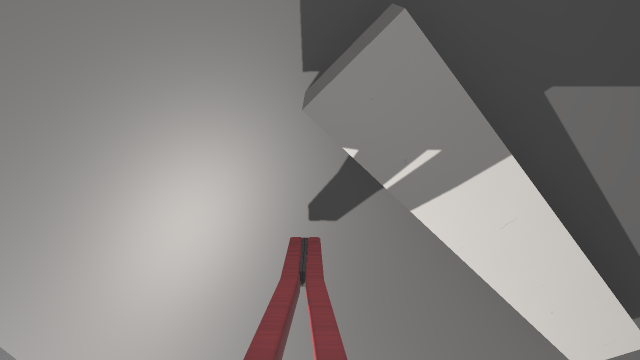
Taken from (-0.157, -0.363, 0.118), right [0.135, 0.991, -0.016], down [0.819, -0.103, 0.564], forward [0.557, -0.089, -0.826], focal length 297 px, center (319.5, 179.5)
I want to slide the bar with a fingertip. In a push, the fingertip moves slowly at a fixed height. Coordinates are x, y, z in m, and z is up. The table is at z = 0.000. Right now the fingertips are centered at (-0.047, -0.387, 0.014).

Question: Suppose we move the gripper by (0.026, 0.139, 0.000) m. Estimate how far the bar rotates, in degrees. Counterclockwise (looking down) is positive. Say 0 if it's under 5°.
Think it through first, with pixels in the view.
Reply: The push goes from (305, 245) to (581, 258).
In the view, it goes mostly right.
The center of mass is at (516, 247). Projected to the push's height, it's at (520, 252).
The push's line passes through the center of mass.
Pushing right, through the center of mass, slides it with almost no turn.
Answer: 0
